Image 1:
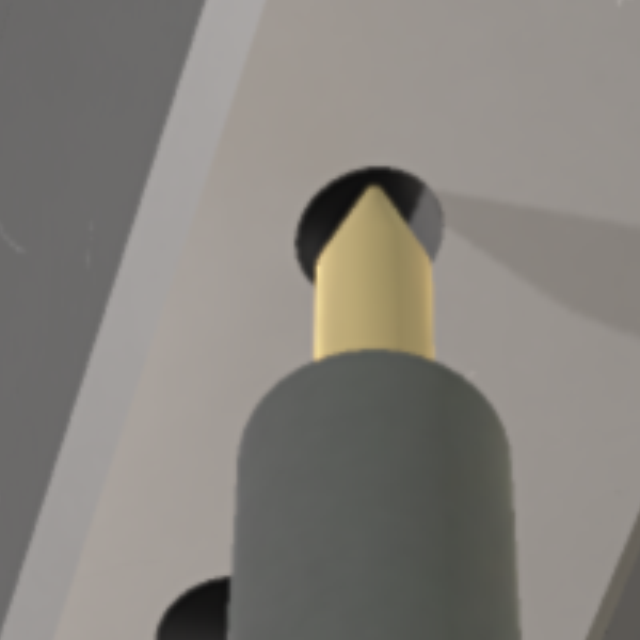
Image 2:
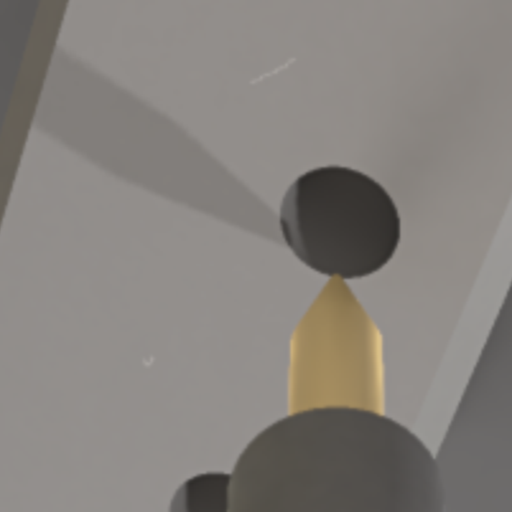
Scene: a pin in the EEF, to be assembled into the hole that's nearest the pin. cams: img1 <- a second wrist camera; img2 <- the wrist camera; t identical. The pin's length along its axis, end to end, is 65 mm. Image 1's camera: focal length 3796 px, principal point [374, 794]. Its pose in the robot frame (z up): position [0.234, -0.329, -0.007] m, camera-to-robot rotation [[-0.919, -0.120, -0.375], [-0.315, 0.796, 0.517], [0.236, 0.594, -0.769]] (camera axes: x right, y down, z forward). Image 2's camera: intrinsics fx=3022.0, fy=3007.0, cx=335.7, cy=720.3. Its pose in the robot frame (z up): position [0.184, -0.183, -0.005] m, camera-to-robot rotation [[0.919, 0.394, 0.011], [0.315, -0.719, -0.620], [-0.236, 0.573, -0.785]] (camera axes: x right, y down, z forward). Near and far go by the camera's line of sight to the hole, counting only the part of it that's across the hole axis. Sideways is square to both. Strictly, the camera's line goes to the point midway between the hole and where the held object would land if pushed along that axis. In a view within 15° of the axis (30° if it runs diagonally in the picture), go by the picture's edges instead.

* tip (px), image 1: [374, 194]
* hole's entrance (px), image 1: [369, 235]
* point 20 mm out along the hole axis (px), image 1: [490, 482]
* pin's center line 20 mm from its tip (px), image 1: [374, 443]
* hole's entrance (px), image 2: [339, 223]
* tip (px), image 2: [336, 280]
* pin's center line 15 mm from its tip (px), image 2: [336, 425]
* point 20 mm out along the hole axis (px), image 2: [242, 406]
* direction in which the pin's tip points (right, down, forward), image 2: [0.00, -0.60, 0.80]
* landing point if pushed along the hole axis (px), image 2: [342, 268]
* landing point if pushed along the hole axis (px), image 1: [366, 179]
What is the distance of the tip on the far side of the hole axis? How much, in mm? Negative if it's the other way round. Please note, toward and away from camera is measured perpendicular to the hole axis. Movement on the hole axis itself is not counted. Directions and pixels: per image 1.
-2.6
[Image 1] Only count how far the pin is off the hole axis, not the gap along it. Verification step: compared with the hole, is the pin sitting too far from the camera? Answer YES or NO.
NO
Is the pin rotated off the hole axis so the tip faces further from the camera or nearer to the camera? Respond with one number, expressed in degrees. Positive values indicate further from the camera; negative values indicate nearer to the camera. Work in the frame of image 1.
6
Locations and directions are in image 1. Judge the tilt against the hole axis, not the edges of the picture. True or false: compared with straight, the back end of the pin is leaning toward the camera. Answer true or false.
true
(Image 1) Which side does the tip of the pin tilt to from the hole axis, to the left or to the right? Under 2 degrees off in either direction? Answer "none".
right
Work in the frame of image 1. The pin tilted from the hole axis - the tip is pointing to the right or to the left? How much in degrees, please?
12 degrees right
